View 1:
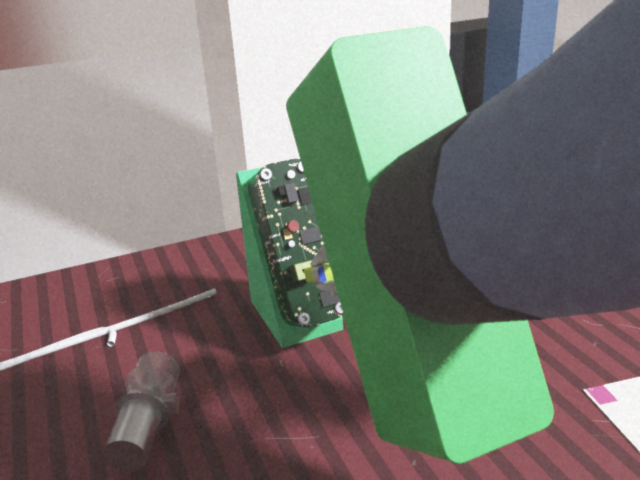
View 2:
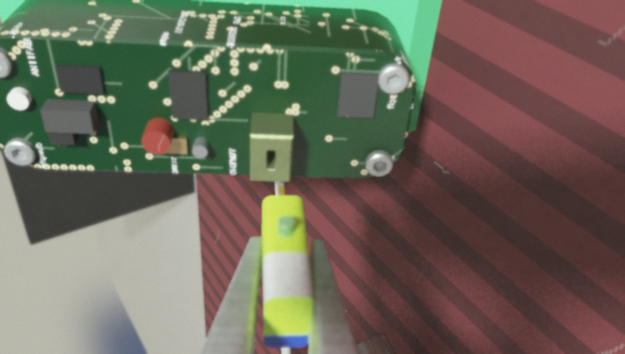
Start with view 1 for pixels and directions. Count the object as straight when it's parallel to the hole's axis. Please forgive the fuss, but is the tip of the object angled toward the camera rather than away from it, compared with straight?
No

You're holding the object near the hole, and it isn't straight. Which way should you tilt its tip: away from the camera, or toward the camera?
toward

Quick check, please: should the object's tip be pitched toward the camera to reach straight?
Yes

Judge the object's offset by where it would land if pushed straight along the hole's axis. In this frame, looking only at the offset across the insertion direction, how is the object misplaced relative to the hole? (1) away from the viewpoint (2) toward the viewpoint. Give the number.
2

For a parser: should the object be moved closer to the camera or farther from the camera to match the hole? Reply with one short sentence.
It should be moved farther from the camera.

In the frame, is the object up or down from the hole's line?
It's down from the line in the frame.

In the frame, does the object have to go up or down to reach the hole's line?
It has to go up in the frame.

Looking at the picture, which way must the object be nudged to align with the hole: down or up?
Up

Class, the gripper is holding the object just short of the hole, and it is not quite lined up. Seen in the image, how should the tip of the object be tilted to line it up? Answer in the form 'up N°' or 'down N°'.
down 3°

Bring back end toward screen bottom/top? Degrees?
Toward screen top, 3°
